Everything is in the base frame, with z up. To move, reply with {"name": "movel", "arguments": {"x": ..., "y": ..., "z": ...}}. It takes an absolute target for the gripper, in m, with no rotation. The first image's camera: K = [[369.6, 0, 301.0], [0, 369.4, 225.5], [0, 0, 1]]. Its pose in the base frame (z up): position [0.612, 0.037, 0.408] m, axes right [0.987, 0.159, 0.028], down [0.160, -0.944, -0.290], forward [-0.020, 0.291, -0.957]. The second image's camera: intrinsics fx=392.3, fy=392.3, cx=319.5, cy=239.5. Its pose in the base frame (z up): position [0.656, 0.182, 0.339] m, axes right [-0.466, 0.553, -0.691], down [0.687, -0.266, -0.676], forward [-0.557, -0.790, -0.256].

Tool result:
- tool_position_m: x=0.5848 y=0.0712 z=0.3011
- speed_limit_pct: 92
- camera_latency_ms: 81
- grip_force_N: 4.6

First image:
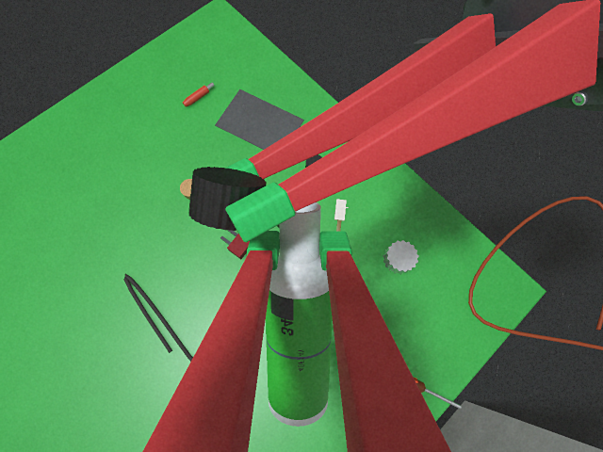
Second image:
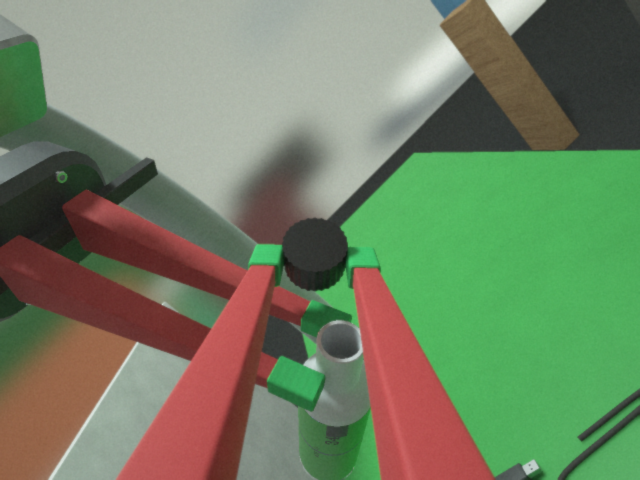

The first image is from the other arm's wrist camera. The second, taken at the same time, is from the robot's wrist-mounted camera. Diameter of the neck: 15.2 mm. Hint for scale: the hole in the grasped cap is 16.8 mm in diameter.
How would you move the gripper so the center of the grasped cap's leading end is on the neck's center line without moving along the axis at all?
{"name": "movel", "arguments": {"x": 0.6061, "y": 0.0870, "z": 0.2871}}
